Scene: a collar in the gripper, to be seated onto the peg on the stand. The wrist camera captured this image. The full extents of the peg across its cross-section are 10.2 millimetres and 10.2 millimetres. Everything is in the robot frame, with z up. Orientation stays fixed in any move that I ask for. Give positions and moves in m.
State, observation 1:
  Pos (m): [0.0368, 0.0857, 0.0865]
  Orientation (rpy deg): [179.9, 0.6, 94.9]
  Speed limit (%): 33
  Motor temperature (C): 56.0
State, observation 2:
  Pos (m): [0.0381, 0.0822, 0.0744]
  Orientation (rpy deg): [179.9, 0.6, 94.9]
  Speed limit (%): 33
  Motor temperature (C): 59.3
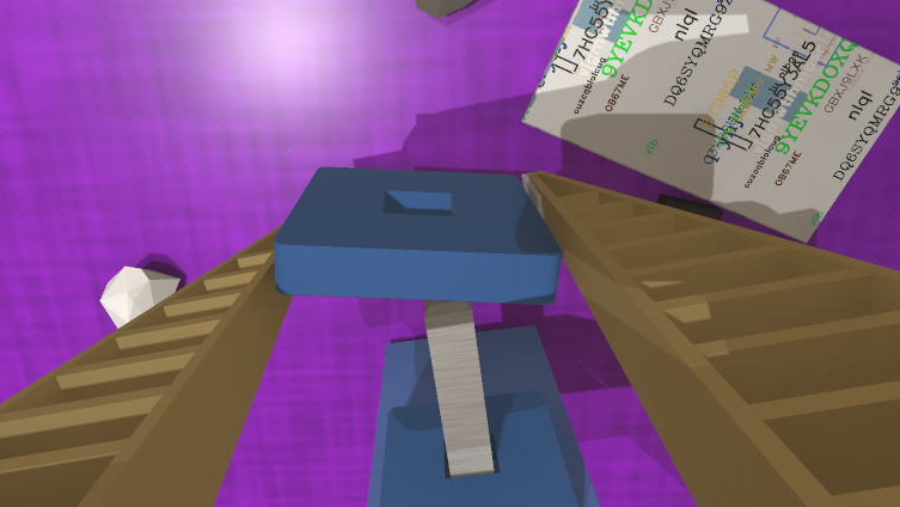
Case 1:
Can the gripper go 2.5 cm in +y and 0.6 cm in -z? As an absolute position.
[0.0381, 0.1072, 0.0684]
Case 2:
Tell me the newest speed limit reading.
33%
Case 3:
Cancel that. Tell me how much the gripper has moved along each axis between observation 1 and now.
[0.0013, -0.0035, -0.0121]
